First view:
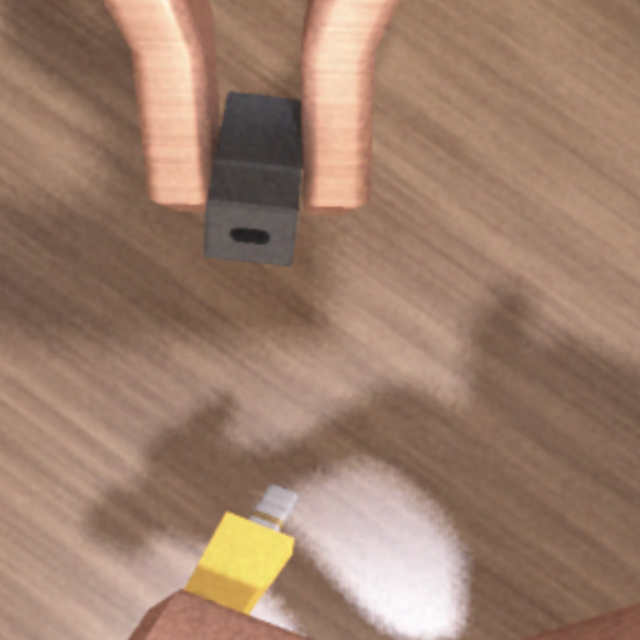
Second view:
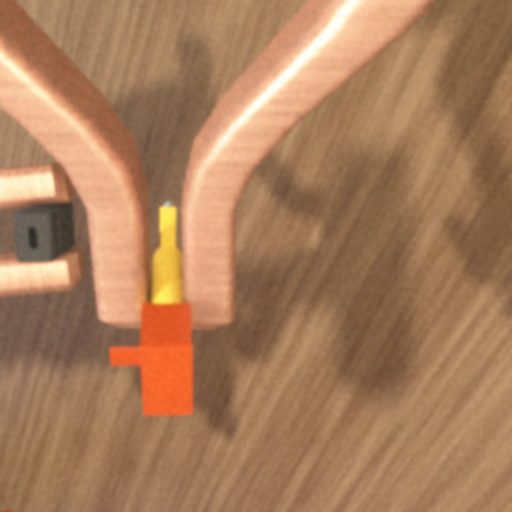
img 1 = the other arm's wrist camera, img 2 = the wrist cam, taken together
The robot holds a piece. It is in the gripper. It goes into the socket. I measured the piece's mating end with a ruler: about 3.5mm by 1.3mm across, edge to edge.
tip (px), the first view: (284, 492)
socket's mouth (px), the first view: (249, 235)
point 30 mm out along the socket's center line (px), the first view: (220, 451)
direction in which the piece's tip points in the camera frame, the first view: [0.37, -0.62, 0.69]
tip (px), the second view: (168, 210)
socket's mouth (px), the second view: (33, 238)
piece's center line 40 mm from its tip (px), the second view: (167, 354)
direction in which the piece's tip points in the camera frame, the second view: [-0.05, -0.69, 0.72]
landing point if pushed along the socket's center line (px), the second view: (172, 205)
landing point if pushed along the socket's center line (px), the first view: (288, 435)
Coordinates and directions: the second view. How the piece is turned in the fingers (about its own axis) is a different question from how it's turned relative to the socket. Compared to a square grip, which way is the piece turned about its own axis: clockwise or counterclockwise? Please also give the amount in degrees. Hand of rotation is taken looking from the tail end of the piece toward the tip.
clockwise, 1°
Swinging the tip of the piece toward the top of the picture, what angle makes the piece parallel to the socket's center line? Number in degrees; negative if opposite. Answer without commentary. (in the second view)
-21
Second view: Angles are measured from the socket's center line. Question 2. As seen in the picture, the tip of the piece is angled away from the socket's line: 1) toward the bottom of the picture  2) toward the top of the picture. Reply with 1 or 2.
2
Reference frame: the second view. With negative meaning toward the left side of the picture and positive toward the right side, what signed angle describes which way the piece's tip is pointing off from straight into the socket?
-3°
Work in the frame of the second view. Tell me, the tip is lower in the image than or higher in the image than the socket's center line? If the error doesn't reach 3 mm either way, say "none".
higher
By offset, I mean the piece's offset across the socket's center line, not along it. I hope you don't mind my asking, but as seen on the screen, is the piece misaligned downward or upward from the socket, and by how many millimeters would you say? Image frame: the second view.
Upward, 5.4 mm
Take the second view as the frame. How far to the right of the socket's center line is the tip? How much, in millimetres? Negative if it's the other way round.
24.8
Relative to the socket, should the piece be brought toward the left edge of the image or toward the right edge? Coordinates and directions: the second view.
It should be brought toward the left edge.
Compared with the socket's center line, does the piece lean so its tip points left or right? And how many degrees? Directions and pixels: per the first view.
right, 21°
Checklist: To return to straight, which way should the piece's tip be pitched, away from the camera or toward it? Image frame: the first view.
The tip should be pitched 4° away from the camera.
